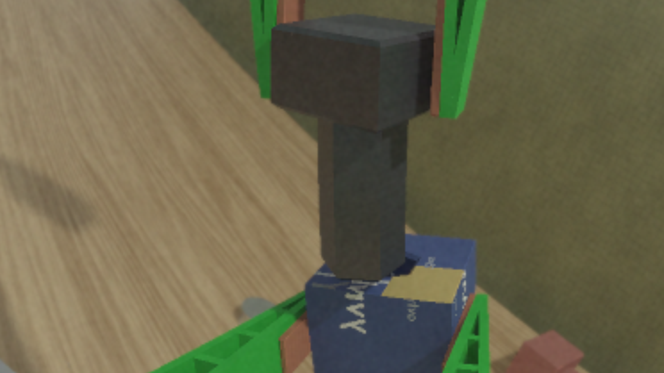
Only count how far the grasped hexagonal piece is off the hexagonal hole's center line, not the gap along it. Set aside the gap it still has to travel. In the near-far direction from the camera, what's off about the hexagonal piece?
It's too near the camera.
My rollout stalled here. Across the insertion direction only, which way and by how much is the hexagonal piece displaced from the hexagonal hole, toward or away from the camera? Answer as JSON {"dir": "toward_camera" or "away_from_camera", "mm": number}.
{"dir": "toward_camera", "mm": 15.7}
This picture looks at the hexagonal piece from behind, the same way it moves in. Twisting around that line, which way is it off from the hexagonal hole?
Clockwise.
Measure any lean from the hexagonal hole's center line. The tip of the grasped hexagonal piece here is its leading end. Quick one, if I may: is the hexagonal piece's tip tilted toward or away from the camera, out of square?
Away
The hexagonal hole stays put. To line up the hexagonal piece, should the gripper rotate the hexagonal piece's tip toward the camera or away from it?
Rotate the tip 6° toward the camera.
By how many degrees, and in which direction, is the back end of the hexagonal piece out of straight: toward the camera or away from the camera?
6°, toward the camera
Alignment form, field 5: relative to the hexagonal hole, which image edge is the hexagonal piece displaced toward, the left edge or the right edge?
Left edge
